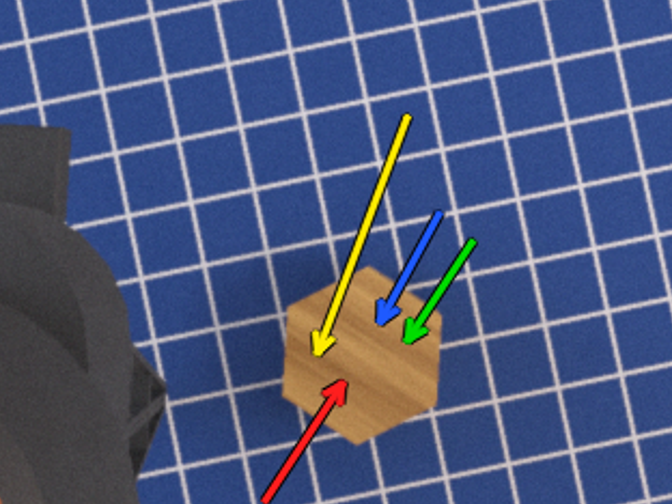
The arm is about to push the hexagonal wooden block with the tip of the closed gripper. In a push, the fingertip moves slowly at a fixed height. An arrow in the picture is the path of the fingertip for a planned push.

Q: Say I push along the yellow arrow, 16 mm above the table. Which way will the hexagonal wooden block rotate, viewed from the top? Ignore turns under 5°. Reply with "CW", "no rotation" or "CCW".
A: CCW
